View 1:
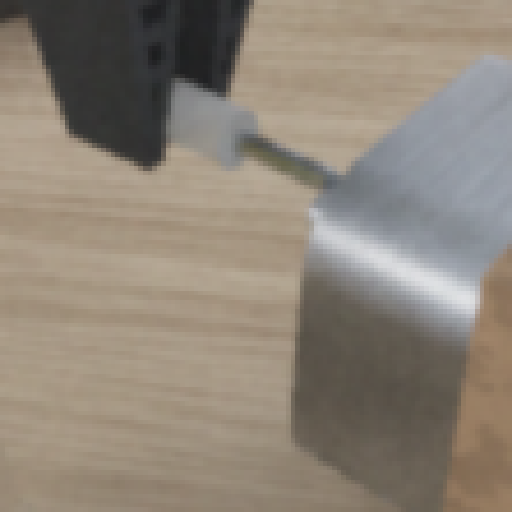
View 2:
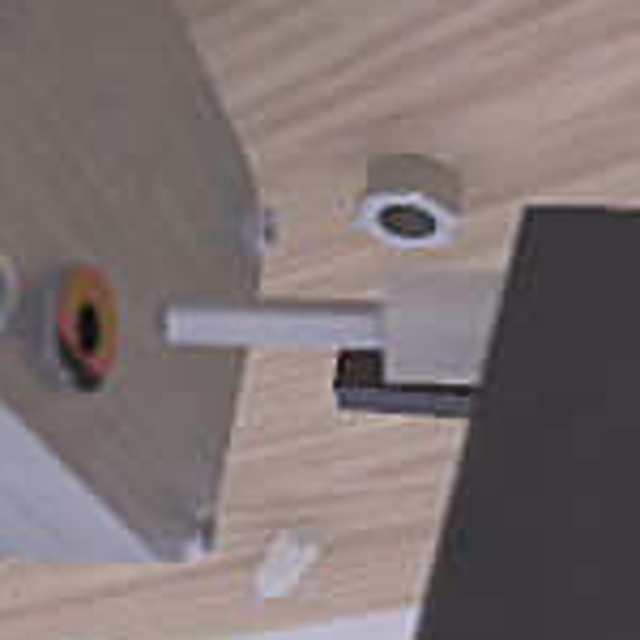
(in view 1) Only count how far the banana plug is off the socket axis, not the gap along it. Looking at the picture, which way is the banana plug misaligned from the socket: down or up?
Down
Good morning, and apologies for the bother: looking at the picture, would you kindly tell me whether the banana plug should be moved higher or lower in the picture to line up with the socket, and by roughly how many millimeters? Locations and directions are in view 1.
Higher, by 0.9 mm
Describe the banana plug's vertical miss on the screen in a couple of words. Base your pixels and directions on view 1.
Too far down
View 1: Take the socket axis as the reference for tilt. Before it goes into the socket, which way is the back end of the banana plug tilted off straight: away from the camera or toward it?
The back end is tilted 8° away from the camera.
